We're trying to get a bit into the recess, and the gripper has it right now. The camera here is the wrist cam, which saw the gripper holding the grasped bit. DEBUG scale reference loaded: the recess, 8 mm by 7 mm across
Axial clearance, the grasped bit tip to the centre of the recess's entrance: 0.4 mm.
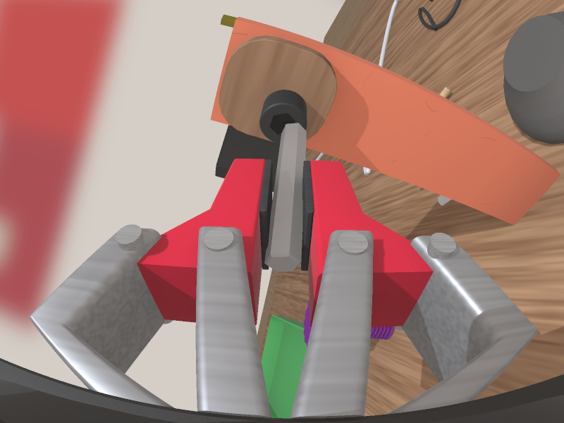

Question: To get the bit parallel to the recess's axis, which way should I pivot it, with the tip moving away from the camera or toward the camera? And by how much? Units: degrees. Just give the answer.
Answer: Away, 4.0 degrees
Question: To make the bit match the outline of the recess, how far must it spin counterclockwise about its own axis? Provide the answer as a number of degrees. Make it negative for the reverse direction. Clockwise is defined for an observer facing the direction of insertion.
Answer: 2.4
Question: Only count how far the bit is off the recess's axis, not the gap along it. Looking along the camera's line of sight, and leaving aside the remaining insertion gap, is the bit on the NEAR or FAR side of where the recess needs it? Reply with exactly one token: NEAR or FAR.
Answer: FAR
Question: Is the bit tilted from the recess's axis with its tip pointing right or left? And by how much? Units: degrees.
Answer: Right, 0.9 degrees
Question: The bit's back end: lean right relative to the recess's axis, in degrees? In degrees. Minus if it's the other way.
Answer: -0.9
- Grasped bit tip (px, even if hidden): (293, 131)
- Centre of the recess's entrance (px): (283, 124)
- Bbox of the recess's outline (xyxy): [269, 113, 296, 135]
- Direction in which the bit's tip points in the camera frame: [0.07, -0.76, 0.65]
